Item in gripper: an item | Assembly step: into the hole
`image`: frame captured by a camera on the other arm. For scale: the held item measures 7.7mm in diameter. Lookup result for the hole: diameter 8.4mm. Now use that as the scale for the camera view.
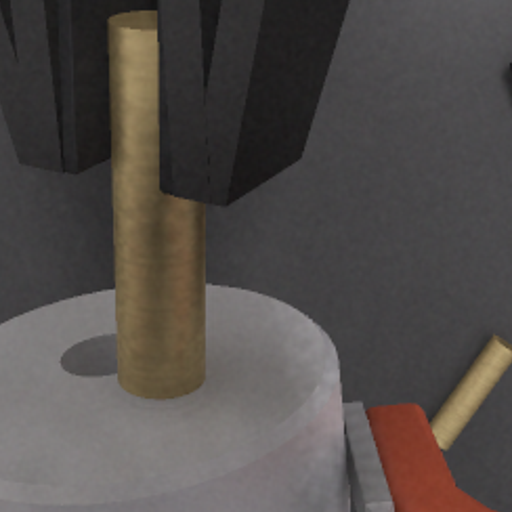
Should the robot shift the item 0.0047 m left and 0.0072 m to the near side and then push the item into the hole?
Not yet. That move goes the wrong way. Tilt the item's back end 6.1 degrees left and 2.4 degrees to the far side, pivoting on its tip. Shift the item 0.0047 m left and 0.0072 m to the far side. Then push it straight in.
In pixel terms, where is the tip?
[161, 376]
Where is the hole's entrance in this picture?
[105, 354]
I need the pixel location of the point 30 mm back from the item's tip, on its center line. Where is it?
[157, 40]
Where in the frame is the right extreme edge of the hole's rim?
[150, 347]
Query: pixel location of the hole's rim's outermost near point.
[107, 375]
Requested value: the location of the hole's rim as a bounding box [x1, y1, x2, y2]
[60, 333, 150, 376]
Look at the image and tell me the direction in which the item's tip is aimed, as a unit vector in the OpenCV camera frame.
[-0.02, 0.94, 0.33]
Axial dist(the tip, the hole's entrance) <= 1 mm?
Yes
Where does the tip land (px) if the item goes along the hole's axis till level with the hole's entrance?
[162, 382]
